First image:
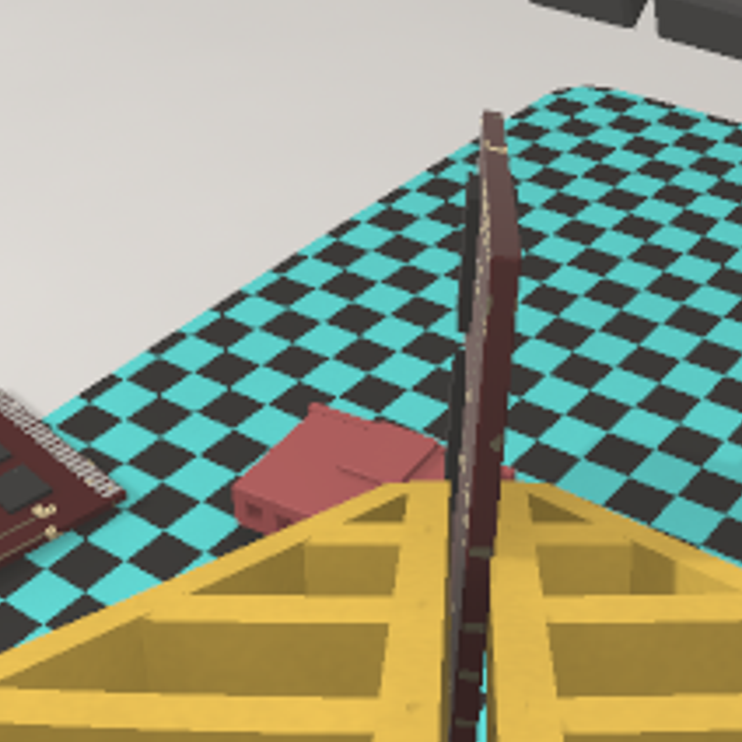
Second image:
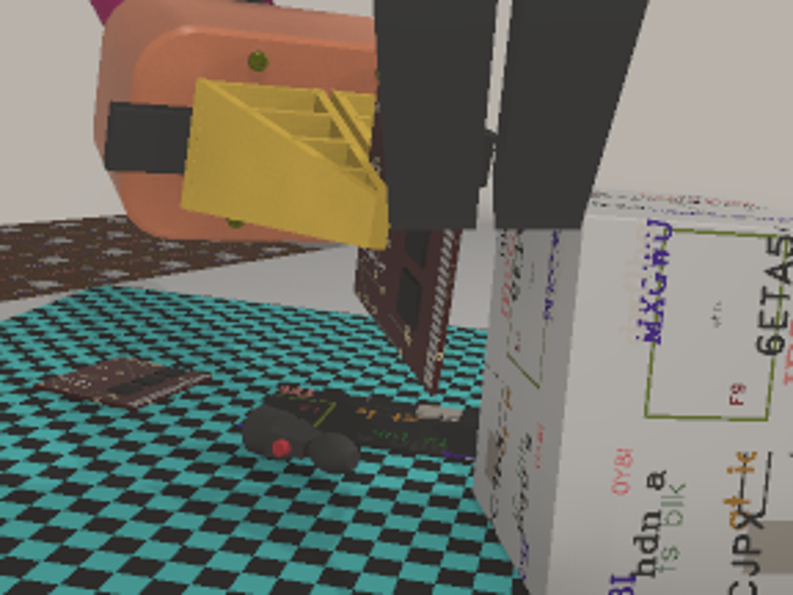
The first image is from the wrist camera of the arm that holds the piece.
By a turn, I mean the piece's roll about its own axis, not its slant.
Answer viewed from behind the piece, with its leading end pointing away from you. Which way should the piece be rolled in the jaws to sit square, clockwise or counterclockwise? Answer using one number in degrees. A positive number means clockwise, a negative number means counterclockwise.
-4.5
